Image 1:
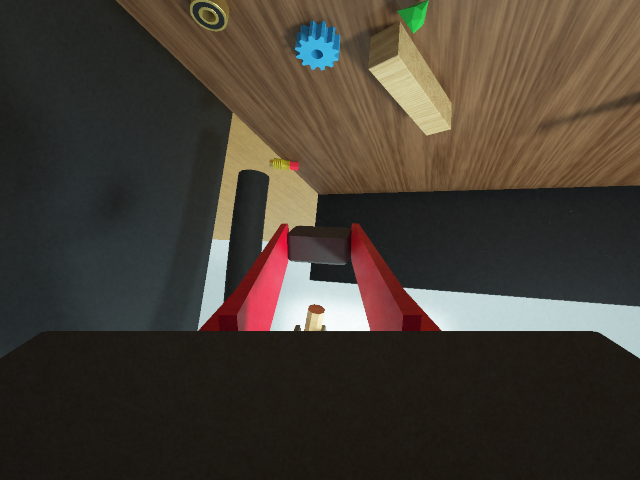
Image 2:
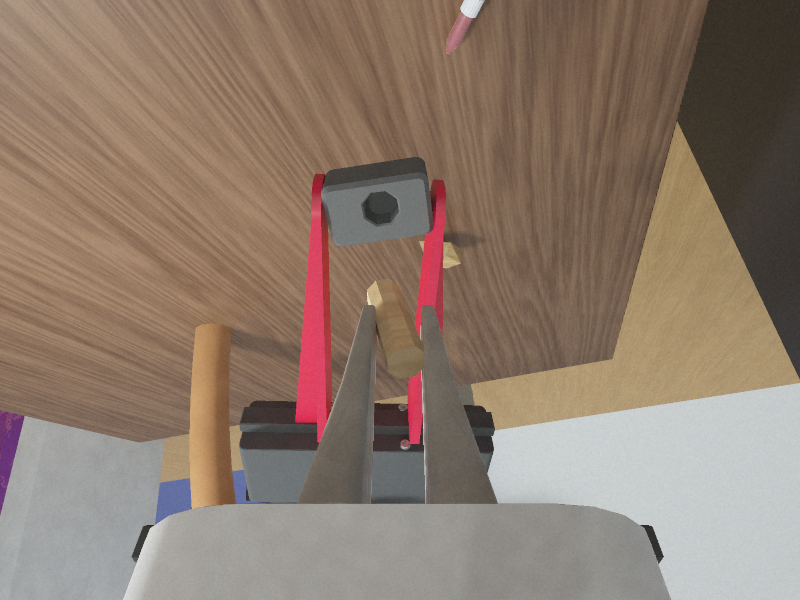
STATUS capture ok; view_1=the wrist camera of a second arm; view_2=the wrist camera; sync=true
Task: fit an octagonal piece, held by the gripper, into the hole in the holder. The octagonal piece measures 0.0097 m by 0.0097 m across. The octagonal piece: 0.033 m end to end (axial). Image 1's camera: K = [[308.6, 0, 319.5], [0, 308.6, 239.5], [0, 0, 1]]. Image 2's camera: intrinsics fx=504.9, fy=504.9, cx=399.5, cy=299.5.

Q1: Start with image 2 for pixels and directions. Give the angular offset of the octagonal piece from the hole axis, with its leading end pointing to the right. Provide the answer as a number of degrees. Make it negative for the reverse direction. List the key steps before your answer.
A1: Leading end at (383, 293)
30 mm back along its center line: (404, 355)
If it were straight, that would be at (383, 360)
The difference has a component of 21.5 px to the right
At about 4.0 px/mm, that's 21.5 / 4.0 = 5.4 mm
Its rear end leans asin(5.4 / 30) = 10° that way, so its leading end points to the left
=> -10
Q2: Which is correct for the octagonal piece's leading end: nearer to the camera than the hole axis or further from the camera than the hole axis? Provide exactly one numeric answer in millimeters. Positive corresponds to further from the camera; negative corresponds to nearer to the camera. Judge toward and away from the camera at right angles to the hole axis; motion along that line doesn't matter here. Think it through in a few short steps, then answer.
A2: Image 2: leading end at (383, 293), hole at (381, 208)
Image 1: leading end at (316, 309), hole at (318, 256)
Let g be the gap along the axis, d the offset away from image 2's camera, and s the offset to the right in image 2
s ≈ 1.0 mm
In image 2 it looks 25.0 mm out along the axis: 0.41 g + 0.91 d - 0.01 s = 25.0
In image 1 it looks 30.4 mm out along the axis: 0.94 g + 0.35 d - 0.01 s = 30.4
Solving: g = 26.6 mm, d = 15.5 mm
=> 15.5
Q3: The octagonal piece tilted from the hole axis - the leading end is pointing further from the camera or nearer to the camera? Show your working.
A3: Leading end at (383, 293)
30 mm back along its center line: (404, 355)
If it were straight, that would be at (383, 360)
The difference has a component of 3.7 px nearer to the camera
At about 3.03 px/mm, that's 3.7 / 3.03 = 1.2 mm
Its rear end leans asin(1.2 / 30) = 2° that way, so its leading end points further from the camera
=> further
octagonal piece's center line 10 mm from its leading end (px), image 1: (313, 323)
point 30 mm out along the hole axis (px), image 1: (319, 301)
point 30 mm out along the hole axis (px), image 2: (380, 254)
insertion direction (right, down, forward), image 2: [-0.02, -0.57, 0.82]
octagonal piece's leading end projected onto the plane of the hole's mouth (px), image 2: (383, 249)
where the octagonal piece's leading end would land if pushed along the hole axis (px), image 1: (316, 266)
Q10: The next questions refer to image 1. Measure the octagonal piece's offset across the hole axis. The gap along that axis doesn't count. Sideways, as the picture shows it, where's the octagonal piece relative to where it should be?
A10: Too far left
